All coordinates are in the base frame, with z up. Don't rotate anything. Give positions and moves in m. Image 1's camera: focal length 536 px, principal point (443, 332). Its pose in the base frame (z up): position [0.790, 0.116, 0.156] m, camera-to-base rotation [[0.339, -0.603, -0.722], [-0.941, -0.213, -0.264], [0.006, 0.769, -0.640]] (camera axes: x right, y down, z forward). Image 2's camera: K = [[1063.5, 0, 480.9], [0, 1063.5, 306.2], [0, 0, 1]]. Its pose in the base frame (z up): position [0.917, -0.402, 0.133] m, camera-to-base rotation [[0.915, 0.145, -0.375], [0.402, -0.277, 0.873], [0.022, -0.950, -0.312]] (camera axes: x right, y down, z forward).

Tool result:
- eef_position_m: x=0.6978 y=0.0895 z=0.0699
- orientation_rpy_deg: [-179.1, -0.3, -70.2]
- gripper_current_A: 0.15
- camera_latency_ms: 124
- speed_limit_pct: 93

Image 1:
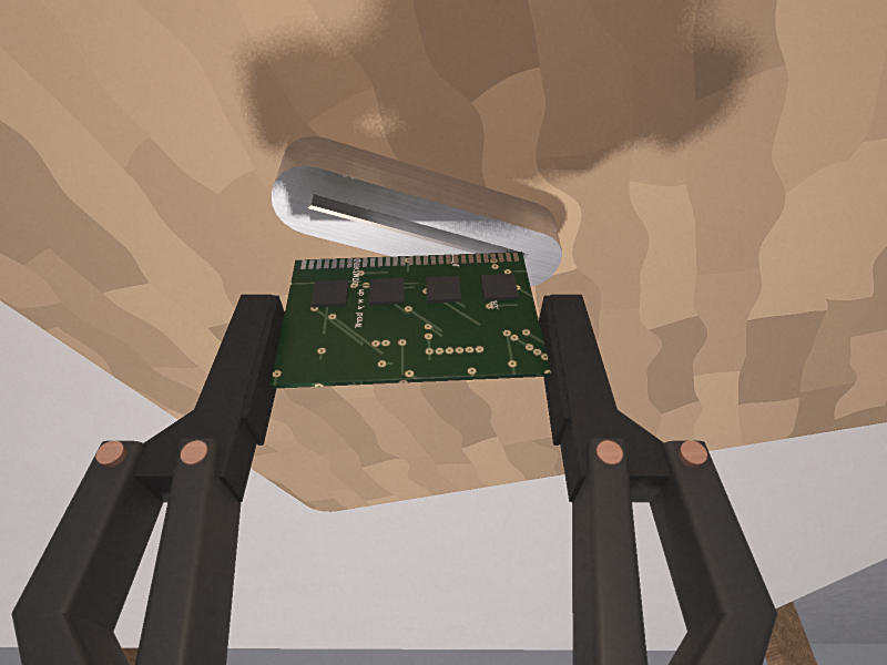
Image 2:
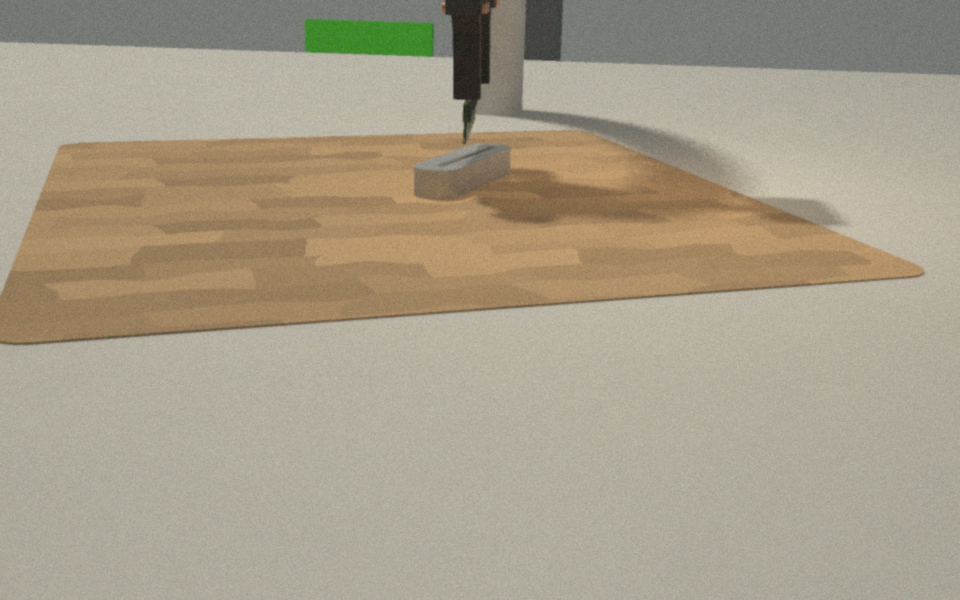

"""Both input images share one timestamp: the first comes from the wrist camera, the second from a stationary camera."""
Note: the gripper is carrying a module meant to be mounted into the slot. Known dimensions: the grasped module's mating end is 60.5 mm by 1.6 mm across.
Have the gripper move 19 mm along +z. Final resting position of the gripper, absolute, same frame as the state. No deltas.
x=0.6978 y=0.0895 z=0.0889

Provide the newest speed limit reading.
93%
